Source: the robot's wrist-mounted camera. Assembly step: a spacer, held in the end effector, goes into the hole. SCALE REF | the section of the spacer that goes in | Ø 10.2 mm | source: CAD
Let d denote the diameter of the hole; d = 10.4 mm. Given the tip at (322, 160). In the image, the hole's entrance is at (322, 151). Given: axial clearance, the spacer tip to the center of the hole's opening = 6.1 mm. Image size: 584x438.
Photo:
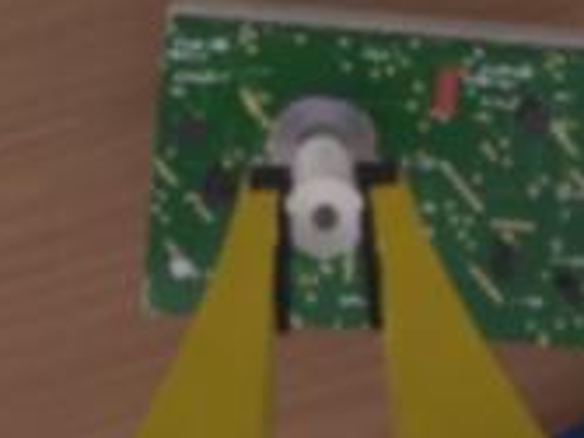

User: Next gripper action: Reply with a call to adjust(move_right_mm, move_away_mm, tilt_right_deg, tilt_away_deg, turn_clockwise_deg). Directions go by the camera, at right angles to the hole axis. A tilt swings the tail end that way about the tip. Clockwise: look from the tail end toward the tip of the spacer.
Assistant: adjust(0.0, 0.0, 0, 0, 0)
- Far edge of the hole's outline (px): (323, 175)
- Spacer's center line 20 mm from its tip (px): (324, 194)
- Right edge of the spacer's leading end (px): (347, 159)
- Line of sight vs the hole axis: 17 degrees
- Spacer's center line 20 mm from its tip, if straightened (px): (324, 194)
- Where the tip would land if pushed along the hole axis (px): (322, 151)
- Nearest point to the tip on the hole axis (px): (322, 160)
